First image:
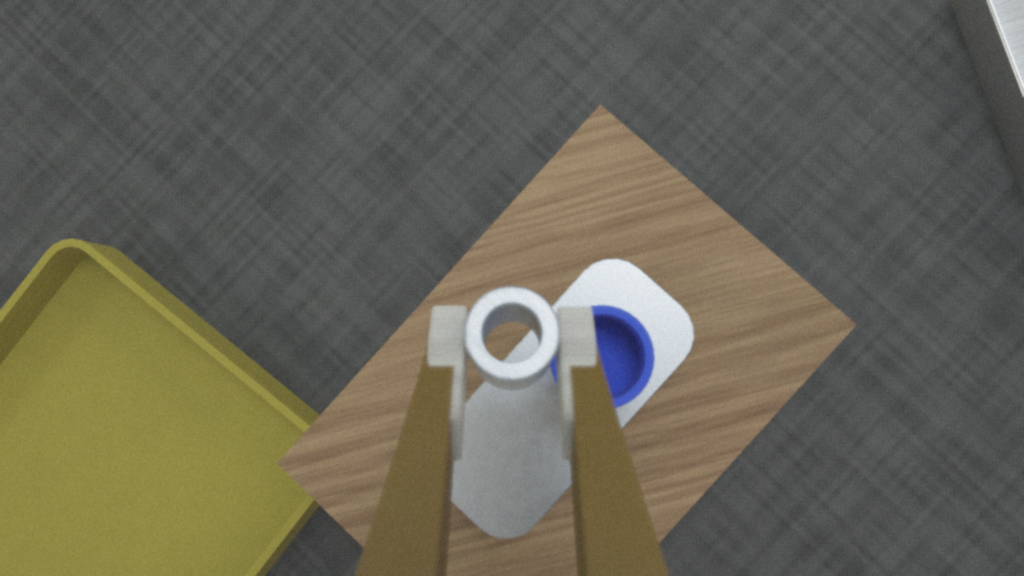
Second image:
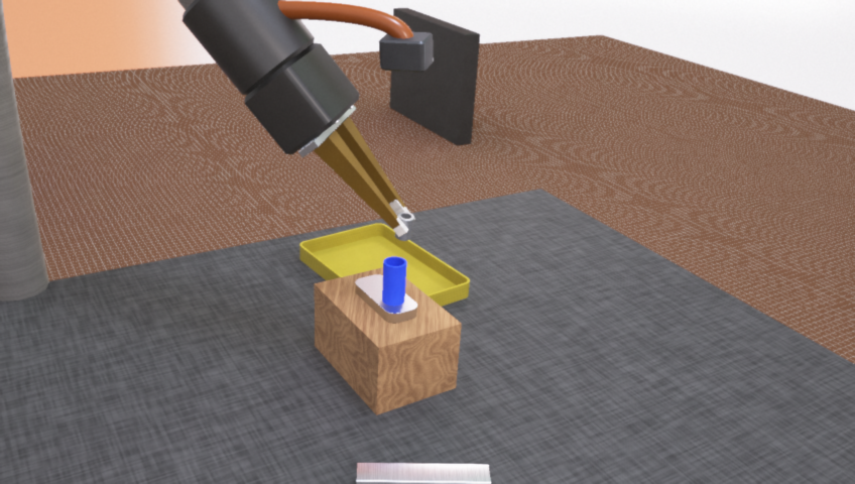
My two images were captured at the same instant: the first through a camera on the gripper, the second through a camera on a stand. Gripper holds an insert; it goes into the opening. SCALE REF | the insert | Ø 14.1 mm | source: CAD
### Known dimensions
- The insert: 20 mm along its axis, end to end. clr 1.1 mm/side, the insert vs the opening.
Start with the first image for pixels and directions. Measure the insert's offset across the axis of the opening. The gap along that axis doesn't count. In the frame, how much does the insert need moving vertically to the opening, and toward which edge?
1.6 mm, toward the bottom edge
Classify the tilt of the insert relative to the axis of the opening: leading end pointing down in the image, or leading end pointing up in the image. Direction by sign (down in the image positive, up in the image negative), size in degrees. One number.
6.7
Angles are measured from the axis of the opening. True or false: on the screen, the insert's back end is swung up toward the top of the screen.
True
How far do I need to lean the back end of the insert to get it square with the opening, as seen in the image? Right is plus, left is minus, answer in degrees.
-4.6°
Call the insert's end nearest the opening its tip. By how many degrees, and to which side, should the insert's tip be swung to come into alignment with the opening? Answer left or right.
4.6 degrees, right
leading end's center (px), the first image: (511, 348)
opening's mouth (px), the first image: (601, 357)
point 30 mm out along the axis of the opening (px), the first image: (606, 359)
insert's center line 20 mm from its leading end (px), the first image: (511, 332)
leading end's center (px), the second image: (403, 236)
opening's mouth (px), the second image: (395, 261)
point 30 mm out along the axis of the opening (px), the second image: (396, 229)
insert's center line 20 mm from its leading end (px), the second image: (406, 216)
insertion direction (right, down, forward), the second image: [-0.06, 0.90, 0.43]
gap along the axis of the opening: 17.3 mm
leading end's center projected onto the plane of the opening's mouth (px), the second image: (402, 254)
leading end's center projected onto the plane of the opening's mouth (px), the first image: (519, 348)
